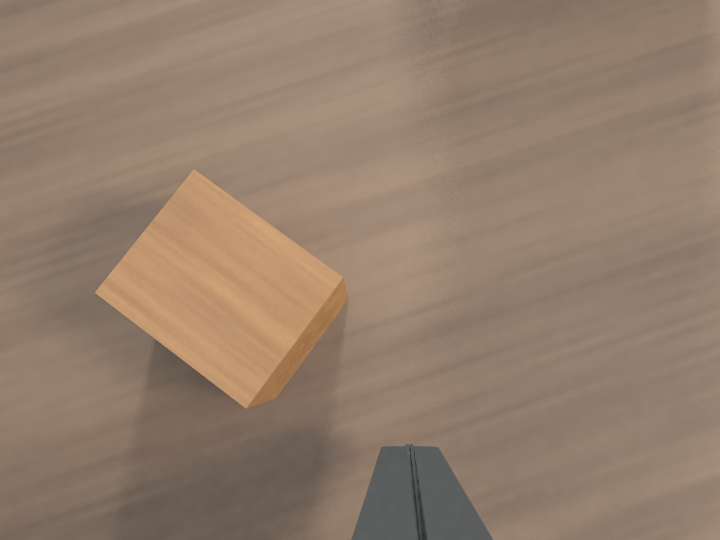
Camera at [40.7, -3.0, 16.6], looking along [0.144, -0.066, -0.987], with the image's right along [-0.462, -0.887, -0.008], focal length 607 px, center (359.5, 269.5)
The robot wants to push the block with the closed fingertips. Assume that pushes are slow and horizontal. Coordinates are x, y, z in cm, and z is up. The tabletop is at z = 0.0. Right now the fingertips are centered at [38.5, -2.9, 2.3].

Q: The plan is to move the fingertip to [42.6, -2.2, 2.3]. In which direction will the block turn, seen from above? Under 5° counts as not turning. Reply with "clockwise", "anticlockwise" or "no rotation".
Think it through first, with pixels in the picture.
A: The push goes from [408, 456] to [298, 311].
In the picture, it goes mostly up.
The center of mass is at [239, 296].
The push's line passes right of the center of mass.
Pushing up, right of the center of mass, turns it counterclockwise.
Answer: anticlockwise
